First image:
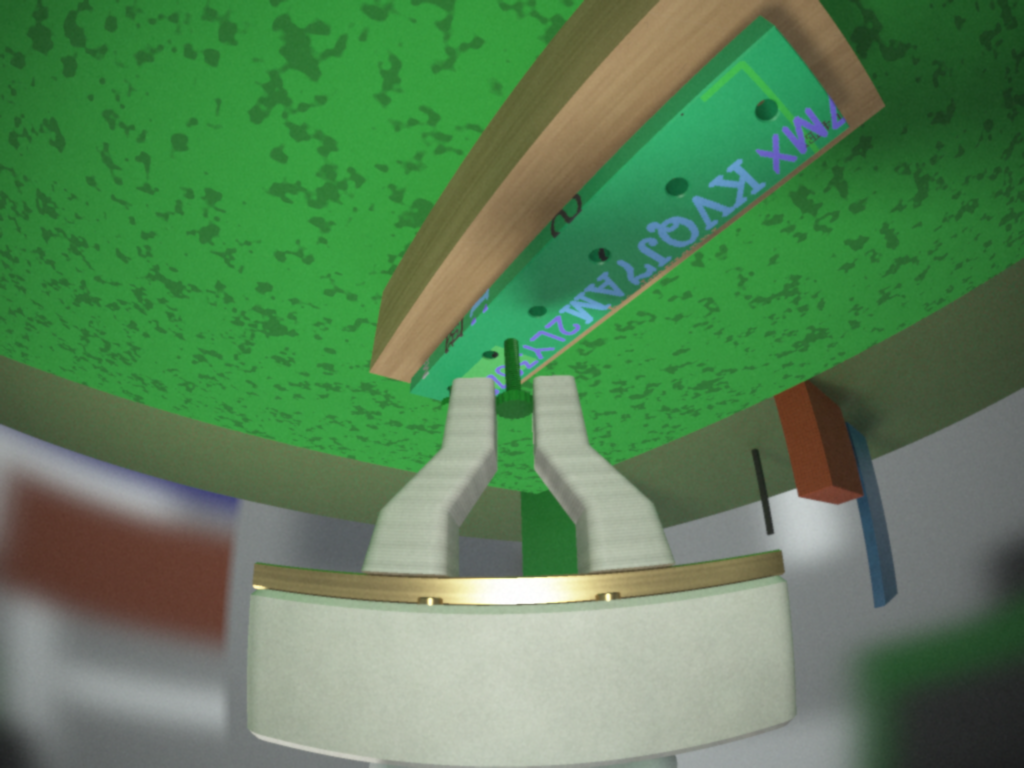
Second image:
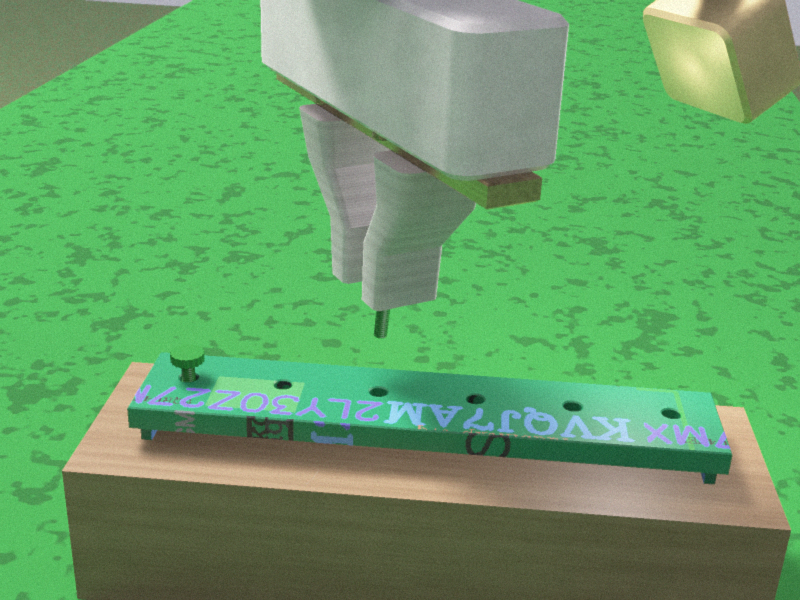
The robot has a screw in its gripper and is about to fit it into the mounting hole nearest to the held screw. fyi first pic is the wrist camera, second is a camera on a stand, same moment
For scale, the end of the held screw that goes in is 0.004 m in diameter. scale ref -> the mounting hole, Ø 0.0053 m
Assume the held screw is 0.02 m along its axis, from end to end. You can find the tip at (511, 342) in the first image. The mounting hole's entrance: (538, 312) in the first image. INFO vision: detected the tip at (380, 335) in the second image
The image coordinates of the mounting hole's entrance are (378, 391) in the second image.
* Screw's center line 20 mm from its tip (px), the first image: (514, 408)
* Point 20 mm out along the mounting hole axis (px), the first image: (541, 372)
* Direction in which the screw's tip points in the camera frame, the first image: [-0.04, -0.84, 0.54]
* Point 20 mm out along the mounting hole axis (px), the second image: (380, 328)
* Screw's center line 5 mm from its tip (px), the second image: (382, 320)
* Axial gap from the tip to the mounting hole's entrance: 13 mm
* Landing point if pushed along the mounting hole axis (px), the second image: (379, 375)
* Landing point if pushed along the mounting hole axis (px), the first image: (510, 303)

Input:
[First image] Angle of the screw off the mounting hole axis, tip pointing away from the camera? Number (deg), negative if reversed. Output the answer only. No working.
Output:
+3.9

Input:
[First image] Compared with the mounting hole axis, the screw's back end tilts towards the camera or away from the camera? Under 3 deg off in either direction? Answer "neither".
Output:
Towards

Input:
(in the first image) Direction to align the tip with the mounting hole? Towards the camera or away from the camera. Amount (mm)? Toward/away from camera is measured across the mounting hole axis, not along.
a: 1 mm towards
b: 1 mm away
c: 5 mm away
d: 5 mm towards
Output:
c

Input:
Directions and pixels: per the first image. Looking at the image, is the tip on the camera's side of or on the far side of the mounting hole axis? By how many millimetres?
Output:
Camera's side, 5 mm

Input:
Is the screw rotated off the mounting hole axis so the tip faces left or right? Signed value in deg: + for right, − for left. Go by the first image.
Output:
-1.5
